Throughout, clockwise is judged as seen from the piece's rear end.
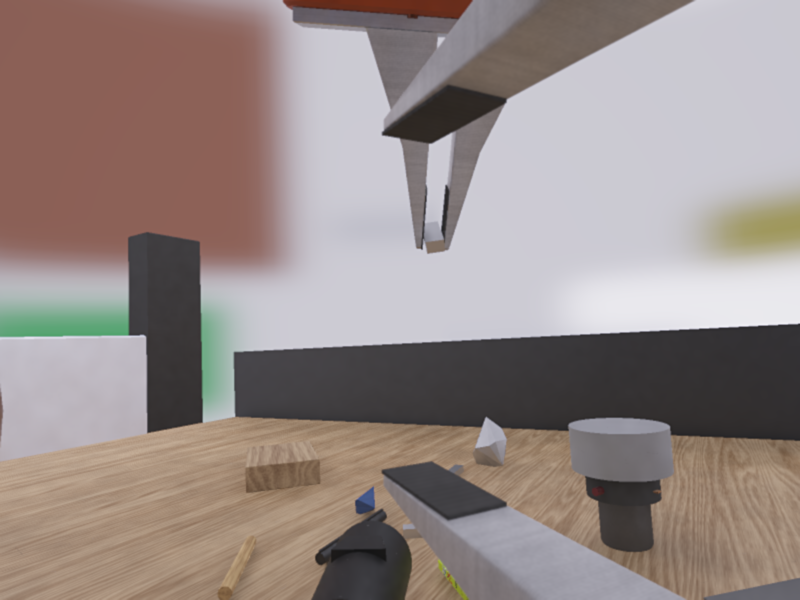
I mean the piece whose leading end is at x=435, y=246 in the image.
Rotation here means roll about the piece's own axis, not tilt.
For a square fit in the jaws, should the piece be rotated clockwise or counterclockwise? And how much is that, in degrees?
Counterclockwise, 11.4°
